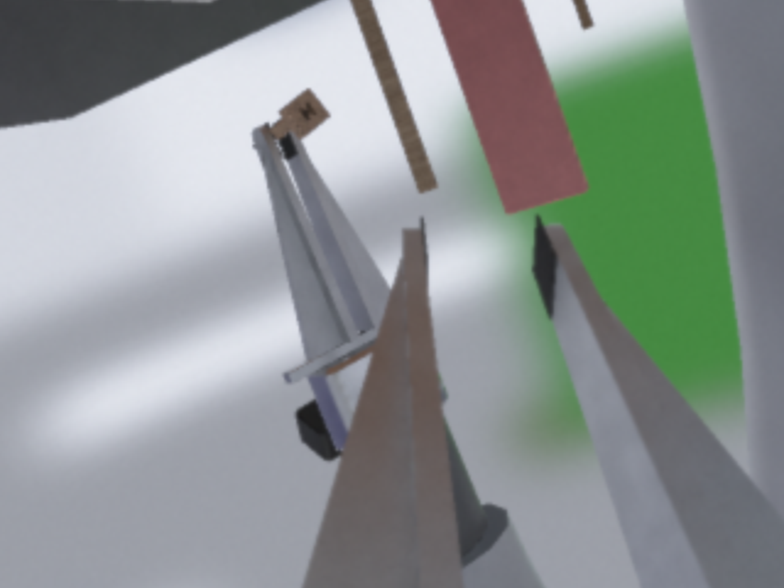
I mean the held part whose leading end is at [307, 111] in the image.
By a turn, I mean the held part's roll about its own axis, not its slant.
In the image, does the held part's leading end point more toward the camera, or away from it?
toward
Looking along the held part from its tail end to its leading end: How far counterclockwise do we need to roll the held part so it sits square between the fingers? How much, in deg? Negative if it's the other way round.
18.5
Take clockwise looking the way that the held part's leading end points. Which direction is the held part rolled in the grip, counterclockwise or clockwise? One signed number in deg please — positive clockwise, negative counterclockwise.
18.5
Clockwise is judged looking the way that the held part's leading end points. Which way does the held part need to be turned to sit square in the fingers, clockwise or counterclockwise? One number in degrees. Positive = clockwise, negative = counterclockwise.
-18.5
